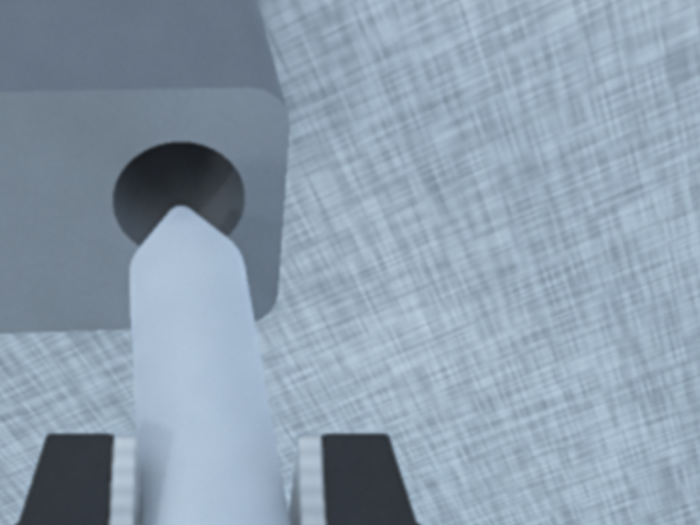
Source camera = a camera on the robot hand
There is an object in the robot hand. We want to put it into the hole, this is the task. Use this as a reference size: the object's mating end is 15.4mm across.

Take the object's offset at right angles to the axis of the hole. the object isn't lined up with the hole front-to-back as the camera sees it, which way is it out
back, away from the camera
